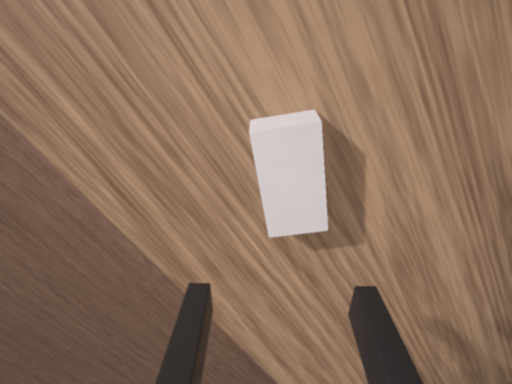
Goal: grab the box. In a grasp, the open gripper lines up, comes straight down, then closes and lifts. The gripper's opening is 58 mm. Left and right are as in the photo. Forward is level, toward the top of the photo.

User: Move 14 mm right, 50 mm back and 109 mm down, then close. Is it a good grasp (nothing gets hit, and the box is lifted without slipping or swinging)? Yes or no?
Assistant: No
